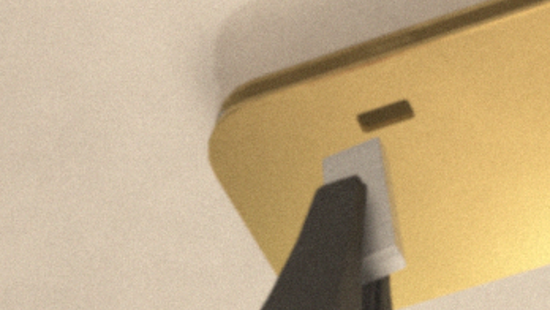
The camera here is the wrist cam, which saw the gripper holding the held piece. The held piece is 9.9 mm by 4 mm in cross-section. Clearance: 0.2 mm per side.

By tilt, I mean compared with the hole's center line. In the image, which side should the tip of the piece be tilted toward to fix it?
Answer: Right
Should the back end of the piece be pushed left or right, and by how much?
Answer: Left, 7°
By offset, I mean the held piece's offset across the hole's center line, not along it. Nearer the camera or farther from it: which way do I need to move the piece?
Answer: Farther from it.
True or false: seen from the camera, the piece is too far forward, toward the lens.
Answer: True
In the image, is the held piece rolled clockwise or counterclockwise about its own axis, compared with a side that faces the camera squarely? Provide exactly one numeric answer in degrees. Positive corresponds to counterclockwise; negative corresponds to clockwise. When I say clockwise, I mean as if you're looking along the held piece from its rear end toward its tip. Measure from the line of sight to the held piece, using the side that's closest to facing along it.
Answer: 18
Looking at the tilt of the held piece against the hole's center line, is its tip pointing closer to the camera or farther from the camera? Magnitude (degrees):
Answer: 4° farther
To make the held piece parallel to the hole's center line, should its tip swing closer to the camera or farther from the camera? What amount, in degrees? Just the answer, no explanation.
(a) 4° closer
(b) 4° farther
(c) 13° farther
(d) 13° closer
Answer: a
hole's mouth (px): [385, 116]
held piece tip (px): [355, 157]
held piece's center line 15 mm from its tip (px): [361, 214]
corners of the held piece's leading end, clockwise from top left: [320, 159], [379, 135], [389, 155], [331, 179]
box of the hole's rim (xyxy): [354, 97, 416, 134]
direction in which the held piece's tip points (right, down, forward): [-0.19, -0.44, 0.88]
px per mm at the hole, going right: 5.6
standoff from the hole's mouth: 22 mm
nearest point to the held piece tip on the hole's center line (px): [379, 192]
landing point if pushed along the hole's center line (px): [364, 83]
